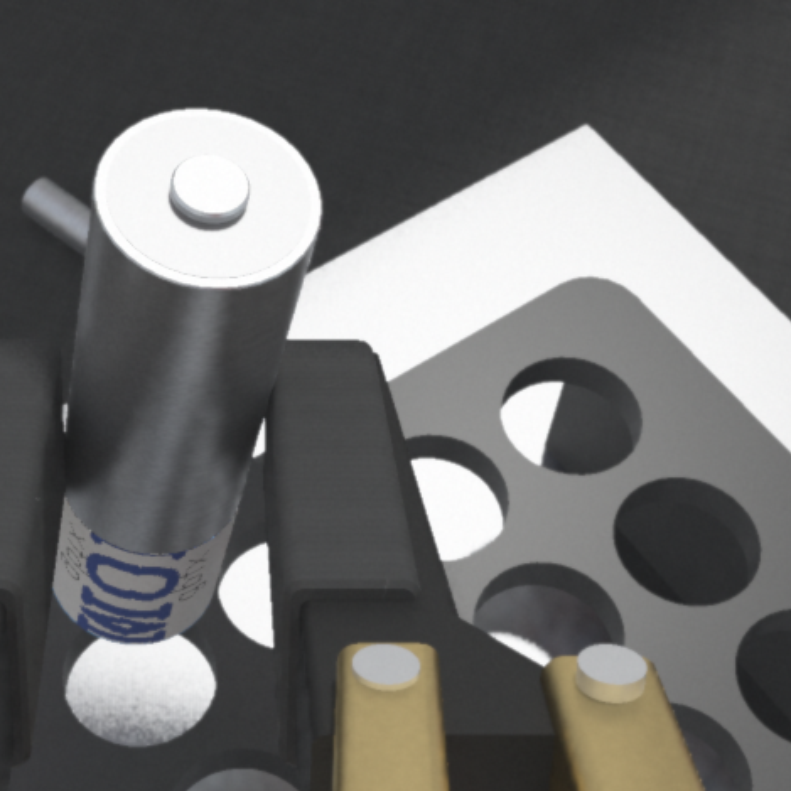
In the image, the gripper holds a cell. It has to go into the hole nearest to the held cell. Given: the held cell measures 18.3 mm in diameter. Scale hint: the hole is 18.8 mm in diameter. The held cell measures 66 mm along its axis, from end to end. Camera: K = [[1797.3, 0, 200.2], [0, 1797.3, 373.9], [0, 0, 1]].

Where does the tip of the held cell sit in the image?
(132, 570)
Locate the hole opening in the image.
(139, 673)
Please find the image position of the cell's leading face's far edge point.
(128, 497)
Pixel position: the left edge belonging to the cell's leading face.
(49, 570)
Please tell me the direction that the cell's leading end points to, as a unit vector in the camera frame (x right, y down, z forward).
[-0.12, 0.55, 0.83]
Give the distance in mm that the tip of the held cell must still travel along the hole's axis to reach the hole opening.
27 mm
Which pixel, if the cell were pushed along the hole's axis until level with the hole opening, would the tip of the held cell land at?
(139, 674)
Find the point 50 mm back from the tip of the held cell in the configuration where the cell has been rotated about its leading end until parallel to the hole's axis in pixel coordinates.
(116, 298)
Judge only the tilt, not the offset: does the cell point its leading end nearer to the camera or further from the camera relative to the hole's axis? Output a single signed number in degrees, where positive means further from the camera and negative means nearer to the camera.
+1
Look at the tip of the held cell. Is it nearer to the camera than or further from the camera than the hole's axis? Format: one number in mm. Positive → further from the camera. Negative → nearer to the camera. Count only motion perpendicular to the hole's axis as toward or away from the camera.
0
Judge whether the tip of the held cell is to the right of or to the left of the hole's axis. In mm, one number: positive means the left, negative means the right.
0
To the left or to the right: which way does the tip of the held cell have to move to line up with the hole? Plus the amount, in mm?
0 mm
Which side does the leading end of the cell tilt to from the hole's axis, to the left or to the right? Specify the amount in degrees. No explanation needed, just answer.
left, 7°
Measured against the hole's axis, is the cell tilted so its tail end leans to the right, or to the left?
right
